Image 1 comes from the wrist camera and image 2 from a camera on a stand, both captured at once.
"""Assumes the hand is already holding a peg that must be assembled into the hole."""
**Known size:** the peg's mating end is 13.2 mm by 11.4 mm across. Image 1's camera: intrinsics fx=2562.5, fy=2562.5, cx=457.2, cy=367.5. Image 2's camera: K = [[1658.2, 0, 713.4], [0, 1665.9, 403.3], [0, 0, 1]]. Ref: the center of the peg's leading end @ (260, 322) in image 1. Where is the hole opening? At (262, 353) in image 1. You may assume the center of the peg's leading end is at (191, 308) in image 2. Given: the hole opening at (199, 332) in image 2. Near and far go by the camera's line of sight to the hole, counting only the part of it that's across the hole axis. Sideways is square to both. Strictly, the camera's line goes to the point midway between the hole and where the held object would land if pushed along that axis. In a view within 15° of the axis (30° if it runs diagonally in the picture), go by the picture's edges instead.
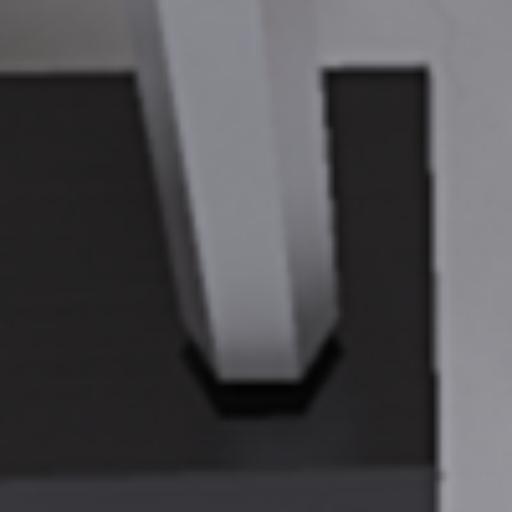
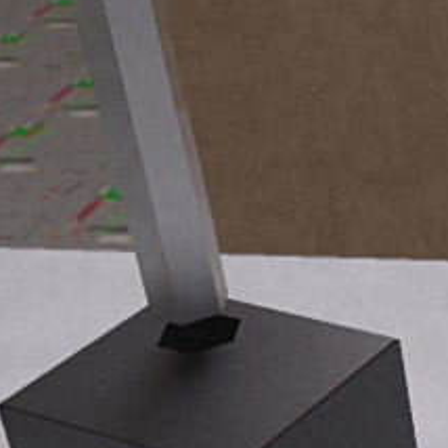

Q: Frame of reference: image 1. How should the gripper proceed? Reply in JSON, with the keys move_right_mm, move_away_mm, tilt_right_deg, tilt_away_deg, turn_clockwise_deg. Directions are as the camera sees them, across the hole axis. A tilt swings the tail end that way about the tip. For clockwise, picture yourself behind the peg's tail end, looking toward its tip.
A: {"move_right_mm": -0.2, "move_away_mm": -0.5, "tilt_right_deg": 0, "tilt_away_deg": 0, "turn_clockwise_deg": 0}
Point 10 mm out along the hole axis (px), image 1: (255, 299)
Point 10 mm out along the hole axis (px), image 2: (187, 279)
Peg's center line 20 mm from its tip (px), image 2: (164, 198)
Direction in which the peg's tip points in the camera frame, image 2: [0.04, 0.84, 0.54]
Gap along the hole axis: 4.8 mm
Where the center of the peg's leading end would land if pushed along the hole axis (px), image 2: (197, 333)
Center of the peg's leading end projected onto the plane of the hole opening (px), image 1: (264, 348)
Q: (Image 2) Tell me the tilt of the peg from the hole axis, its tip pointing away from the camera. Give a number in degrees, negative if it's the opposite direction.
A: 0
